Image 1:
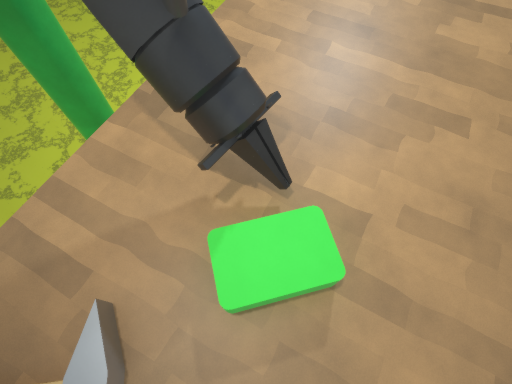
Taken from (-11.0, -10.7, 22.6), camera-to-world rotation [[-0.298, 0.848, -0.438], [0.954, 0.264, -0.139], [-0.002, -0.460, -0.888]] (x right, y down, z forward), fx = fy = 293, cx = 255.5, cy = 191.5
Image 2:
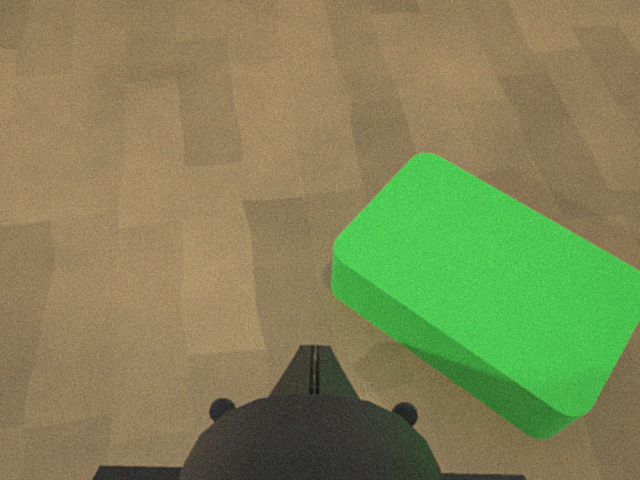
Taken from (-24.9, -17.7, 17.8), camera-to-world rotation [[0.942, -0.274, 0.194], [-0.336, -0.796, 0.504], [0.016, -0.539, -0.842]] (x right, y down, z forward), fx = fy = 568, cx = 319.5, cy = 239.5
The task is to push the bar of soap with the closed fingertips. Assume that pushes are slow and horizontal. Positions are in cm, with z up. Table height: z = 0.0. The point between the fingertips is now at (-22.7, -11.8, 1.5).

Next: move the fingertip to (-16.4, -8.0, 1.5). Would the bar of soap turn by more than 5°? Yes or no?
Yes

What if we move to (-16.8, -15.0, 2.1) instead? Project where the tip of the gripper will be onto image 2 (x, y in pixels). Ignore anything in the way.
(548, 385)

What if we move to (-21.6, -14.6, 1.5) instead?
(382, 433)
